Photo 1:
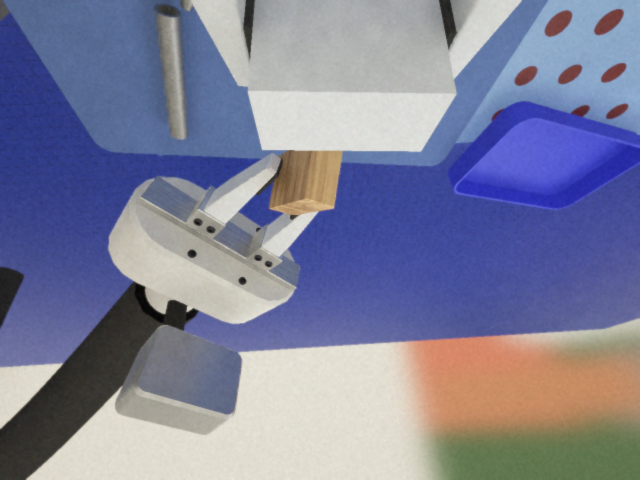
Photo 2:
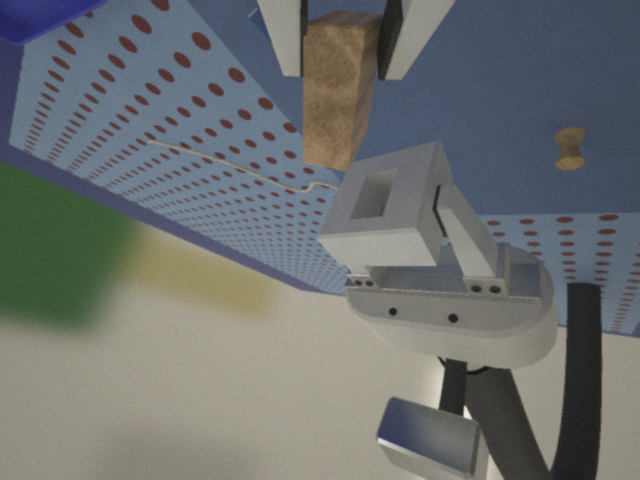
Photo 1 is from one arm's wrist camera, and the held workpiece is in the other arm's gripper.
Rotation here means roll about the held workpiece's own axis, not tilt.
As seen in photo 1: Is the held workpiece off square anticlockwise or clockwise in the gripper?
anticlockwise
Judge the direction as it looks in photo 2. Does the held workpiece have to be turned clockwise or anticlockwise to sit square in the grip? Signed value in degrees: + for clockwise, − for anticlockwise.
-20.0
